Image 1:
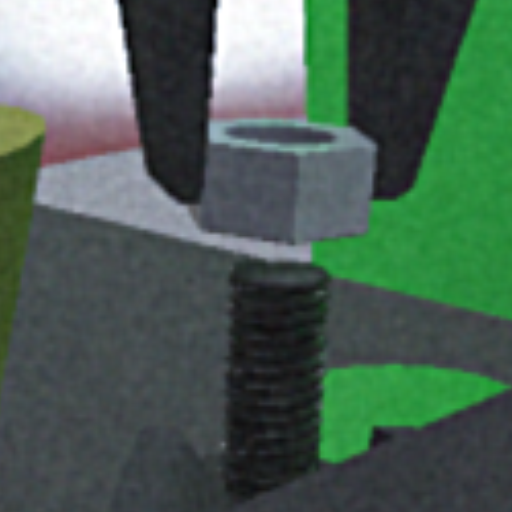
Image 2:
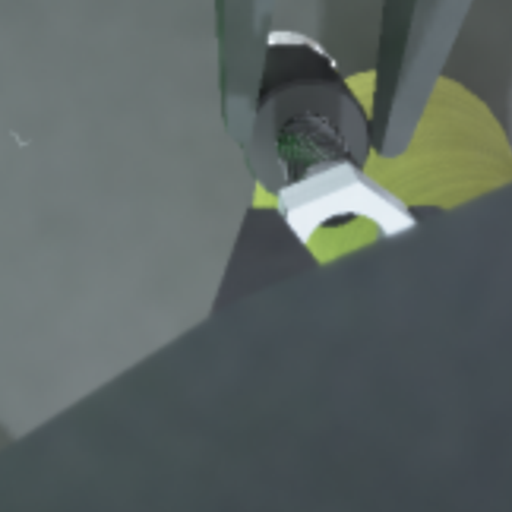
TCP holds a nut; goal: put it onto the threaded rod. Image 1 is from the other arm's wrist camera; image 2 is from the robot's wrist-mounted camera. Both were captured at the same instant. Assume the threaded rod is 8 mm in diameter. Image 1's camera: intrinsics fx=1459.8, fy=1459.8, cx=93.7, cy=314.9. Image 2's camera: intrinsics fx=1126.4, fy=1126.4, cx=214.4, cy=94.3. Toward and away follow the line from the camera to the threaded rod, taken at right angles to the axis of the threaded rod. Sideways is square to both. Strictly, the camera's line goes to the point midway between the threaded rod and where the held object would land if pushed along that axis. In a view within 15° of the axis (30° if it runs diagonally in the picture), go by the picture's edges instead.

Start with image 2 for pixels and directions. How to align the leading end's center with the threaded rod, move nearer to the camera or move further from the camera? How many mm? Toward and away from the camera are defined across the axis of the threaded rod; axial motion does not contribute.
2.3 mm nearer

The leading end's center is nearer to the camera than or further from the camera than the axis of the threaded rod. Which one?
further

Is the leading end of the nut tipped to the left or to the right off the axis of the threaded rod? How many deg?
0°
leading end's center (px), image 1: (273, 222)
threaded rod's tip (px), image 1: (280, 270)
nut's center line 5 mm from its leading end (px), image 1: (278, 157)
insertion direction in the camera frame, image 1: [-0.02, 0.96, 0.27]
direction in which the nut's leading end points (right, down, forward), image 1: [-0.04, 0.95, 0.30]
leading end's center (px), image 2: (336, 229)
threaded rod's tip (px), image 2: (333, 194)
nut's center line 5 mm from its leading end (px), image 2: (344, 247)
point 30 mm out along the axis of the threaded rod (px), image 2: (399, 329)
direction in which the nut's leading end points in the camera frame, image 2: [-0.06, -0.24, 0.97]
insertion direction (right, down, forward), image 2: [-0.07, -0.27, 0.96]
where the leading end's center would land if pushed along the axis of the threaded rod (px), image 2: (330, 217)
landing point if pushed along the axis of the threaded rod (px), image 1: (271, 262)
